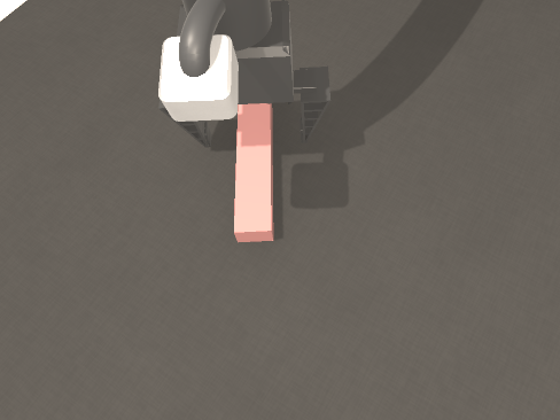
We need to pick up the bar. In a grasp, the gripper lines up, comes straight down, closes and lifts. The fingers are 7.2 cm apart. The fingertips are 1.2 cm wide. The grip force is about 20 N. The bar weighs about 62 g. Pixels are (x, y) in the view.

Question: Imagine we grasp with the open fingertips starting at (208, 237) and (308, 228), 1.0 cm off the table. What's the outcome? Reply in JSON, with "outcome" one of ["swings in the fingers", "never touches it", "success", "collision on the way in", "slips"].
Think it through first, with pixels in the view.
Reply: Way in: clear.
The fingers overlap it by 0.9 cm from their tips.
Width at the pads: 2.6 cm
Once gripped, the pads press on it head-on.
Weight: about 62 g
Center of mass: (255, 155), 6.4 cm horizontally from the middle of where it's gripped
The pads can hold that.
Answer: {"outcome": "success"}
